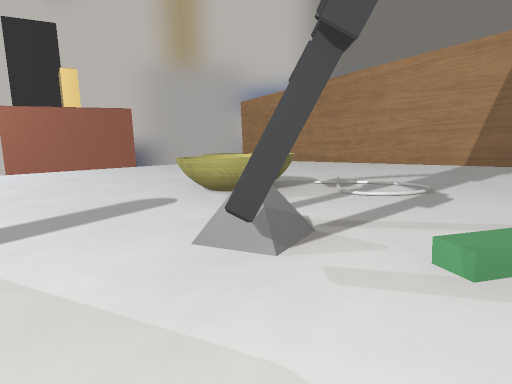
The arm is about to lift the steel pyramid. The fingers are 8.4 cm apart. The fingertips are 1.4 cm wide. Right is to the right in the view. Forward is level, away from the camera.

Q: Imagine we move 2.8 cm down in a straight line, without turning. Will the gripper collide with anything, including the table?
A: Yes.
